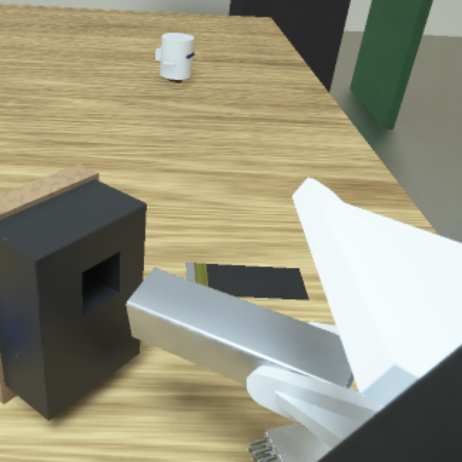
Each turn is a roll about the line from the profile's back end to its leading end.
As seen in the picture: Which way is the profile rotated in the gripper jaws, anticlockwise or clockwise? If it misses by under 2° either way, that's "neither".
Anticlockwise

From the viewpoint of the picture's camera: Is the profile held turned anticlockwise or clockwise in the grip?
Anticlockwise

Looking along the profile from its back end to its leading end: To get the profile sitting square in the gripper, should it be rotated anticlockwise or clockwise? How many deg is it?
Clockwise, 14°

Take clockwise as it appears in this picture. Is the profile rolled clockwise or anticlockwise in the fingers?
Anticlockwise
